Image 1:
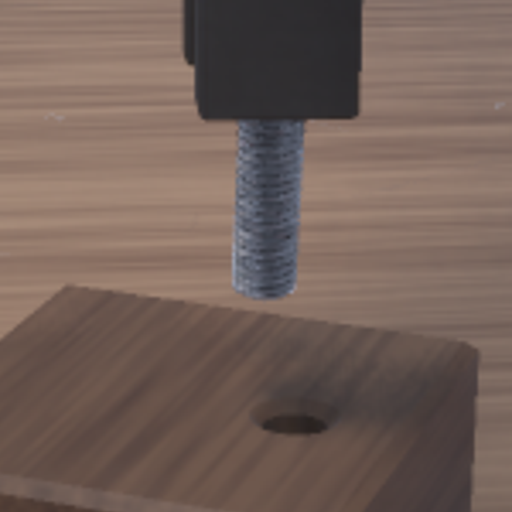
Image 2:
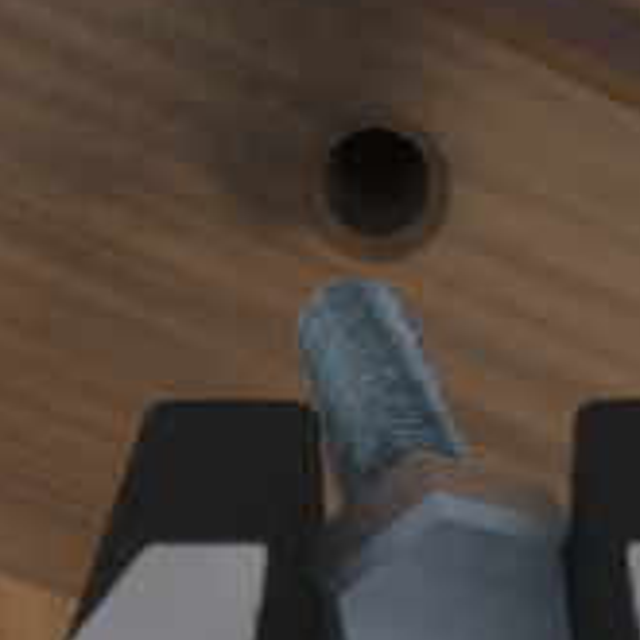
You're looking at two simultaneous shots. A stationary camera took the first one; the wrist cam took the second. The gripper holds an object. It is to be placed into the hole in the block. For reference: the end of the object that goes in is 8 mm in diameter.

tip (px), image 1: (263, 285)
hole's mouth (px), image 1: (295, 416)
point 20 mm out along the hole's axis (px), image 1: (298, 264)
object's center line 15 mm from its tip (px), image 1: (268, 177)
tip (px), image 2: (352, 330)
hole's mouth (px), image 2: (375, 189)
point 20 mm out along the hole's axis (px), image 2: (364, 290)
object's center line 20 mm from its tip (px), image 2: (400, 464)
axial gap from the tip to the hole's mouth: 17 mm
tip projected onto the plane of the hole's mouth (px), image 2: (363, 242)
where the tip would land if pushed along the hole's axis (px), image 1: (261, 413)

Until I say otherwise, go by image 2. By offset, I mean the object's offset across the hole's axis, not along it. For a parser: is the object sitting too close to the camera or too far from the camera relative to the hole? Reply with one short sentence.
It is too far from the camera.

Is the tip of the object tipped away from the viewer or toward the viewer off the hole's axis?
away

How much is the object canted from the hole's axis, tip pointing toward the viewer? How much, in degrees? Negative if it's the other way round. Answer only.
-2

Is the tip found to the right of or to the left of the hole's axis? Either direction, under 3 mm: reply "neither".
neither

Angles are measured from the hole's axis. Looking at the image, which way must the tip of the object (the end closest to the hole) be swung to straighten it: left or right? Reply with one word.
right

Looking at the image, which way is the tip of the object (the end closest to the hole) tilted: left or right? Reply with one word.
left

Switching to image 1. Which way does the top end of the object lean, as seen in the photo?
Right

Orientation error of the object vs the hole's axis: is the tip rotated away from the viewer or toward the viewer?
away
